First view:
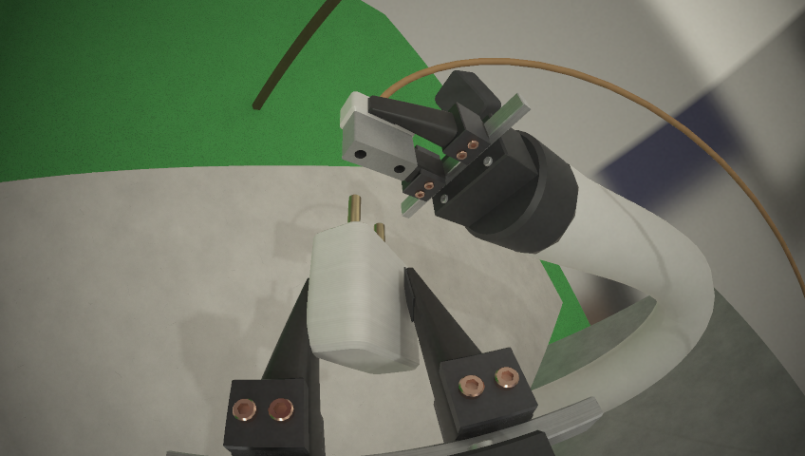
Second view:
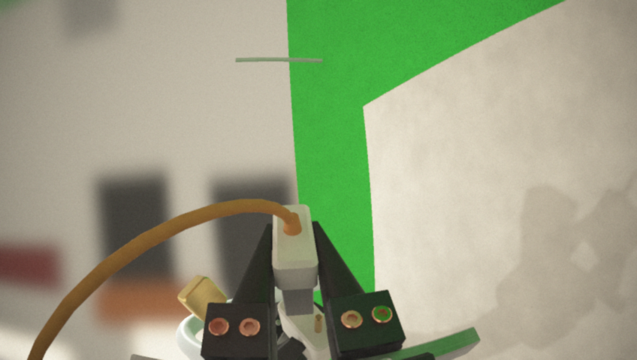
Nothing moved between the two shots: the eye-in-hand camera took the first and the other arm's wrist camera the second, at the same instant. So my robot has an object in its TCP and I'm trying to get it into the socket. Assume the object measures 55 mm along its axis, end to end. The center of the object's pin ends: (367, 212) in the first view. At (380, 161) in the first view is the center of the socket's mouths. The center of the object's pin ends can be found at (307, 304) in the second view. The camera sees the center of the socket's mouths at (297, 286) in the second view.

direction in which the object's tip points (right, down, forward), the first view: [-0.06, -0.82, 0.57]
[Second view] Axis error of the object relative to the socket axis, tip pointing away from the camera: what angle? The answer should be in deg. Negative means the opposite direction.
-4
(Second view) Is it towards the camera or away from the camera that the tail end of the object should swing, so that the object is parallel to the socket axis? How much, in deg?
towards, 4°
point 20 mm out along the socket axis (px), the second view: (299, 308)
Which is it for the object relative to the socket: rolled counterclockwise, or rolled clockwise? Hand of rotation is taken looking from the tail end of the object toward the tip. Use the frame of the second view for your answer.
clockwise
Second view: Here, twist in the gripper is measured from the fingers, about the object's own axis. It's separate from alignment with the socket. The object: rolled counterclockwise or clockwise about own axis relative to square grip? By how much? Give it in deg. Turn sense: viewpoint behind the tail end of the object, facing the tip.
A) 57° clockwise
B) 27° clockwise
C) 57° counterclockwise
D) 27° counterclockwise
D
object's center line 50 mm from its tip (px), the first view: (368, 346)
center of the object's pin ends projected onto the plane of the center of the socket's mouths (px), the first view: (365, 164)
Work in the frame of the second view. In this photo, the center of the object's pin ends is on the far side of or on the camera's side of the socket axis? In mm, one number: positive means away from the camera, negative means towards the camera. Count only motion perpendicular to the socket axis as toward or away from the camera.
4.8
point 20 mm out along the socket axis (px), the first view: (383, 199)
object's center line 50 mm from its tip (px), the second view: (308, 337)
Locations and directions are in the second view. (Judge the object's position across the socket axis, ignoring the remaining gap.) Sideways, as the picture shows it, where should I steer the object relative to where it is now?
Further left
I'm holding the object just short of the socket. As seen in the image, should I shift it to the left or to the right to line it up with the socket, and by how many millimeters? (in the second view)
To the left, 4.2 mm
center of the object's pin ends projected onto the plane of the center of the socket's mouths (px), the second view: (305, 277)
